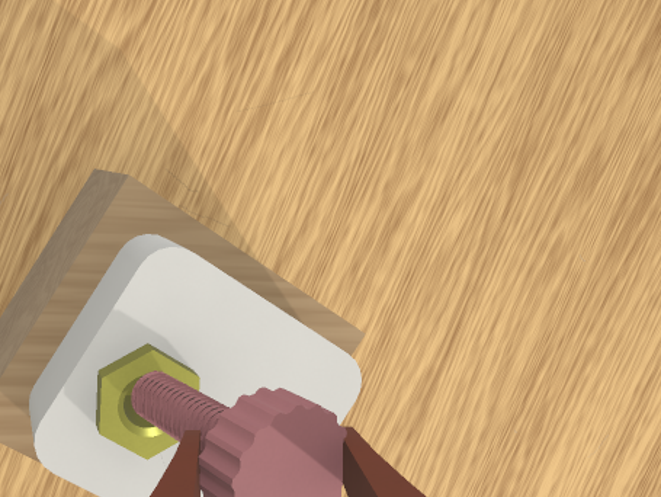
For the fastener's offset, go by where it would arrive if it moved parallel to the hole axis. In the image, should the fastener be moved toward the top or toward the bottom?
Bottom
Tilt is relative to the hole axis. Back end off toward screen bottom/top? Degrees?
Toward screen bottom, 3°
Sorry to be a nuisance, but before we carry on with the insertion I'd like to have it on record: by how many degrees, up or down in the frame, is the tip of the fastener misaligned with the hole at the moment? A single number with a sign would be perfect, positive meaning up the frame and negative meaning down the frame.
+3°
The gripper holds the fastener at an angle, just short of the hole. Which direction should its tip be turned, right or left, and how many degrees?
Right, 19 degrees
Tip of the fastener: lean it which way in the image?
Right
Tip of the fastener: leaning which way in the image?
Left
